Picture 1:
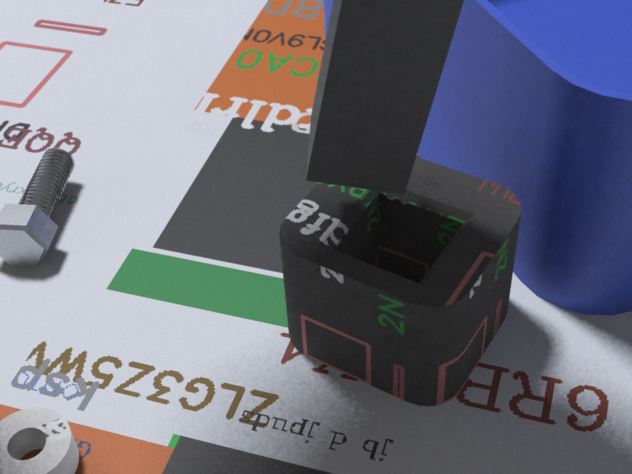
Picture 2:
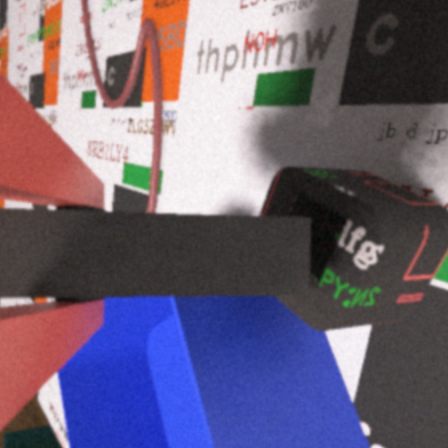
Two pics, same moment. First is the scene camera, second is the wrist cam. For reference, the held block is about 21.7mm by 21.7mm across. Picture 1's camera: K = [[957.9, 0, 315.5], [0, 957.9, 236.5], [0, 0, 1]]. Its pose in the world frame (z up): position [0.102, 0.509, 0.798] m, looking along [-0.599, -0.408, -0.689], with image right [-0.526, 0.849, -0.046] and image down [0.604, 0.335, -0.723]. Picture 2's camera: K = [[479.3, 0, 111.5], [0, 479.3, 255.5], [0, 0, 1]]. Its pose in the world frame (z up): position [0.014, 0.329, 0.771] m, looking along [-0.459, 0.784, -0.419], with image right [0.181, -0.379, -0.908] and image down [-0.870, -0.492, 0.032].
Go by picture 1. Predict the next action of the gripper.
Swing the held block's tail end 11 deg left and 2 deg to the far side, pivoting on its leading end. Turn it 29 deg clockwise, as seen from its tail end. Move the held block 9.7 mm right and 6.4 mm to the near side. Then push it straight in.
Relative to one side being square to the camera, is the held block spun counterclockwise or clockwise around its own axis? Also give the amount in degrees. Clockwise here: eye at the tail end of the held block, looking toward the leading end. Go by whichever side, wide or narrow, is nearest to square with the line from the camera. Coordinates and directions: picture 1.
counterclockwise, 8 deg
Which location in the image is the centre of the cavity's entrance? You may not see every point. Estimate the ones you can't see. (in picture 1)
(398, 229)
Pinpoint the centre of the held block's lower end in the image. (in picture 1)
(355, 156)
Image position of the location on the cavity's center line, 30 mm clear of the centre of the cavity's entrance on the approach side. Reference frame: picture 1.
(400, 125)
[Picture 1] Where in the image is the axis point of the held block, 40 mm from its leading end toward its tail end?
(393, 4)
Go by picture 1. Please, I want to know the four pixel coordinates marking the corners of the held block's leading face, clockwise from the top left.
(312, 121), (399, 134), (400, 194), (308, 180)
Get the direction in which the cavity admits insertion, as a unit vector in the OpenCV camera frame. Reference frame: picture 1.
[0.05, 0.72, 0.69]
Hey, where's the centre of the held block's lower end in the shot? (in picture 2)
(288, 256)
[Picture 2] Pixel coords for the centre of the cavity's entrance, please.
(304, 235)
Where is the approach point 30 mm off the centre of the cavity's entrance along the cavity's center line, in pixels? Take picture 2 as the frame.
(231, 236)
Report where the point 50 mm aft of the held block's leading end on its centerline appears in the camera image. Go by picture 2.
(128, 254)
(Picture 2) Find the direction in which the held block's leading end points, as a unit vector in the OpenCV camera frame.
[0.97, 0.01, 0.23]
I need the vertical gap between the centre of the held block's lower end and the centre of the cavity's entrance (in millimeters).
16.6 mm
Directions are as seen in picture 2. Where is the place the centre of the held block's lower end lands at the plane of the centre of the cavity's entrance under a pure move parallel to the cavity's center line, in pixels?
(328, 254)
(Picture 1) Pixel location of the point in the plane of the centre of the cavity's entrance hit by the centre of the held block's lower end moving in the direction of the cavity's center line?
(356, 211)
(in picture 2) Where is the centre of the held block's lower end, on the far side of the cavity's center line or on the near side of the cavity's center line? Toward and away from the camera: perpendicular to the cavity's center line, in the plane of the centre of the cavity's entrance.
near side
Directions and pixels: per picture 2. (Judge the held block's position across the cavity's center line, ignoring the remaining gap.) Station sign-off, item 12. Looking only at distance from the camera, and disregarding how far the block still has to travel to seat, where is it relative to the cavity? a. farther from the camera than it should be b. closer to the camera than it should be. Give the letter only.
b
